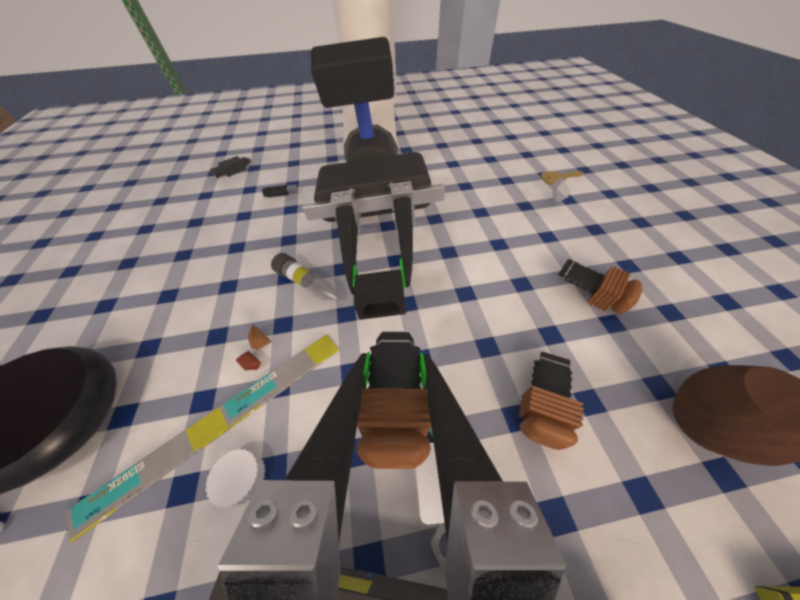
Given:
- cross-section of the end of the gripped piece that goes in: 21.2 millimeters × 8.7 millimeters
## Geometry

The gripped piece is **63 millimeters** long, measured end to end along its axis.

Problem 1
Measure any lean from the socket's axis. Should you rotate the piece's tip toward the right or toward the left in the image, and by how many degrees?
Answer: Toward the left, 5°
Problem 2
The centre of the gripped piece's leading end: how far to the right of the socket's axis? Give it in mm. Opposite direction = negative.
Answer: 7.5
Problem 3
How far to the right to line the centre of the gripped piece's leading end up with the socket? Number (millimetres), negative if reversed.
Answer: -7.5
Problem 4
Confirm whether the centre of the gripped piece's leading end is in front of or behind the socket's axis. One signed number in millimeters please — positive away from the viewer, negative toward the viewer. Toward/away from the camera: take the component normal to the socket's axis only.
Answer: -3.6
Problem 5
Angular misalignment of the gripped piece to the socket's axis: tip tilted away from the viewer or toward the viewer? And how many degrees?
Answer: 4° toward
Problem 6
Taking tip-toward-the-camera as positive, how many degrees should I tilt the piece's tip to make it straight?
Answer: -4 degrees
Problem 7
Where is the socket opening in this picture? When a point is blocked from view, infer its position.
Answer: [380, 308]
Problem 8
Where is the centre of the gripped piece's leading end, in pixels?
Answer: [395, 335]
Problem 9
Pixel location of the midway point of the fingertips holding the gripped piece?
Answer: [395, 359]
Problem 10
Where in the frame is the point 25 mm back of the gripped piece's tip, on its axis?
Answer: [394, 379]
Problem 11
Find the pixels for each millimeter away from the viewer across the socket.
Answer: 1.0
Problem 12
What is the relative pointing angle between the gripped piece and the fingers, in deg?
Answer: 35
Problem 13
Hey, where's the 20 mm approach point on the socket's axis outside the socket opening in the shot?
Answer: [382, 336]
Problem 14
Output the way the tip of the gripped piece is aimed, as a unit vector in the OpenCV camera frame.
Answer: [0.00, -0.81, 0.59]
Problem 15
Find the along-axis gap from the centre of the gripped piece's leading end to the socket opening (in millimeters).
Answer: 22.2
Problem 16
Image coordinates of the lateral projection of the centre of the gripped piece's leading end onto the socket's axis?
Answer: [382, 339]
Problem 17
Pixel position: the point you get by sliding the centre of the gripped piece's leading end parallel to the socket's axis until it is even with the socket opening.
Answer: [392, 304]
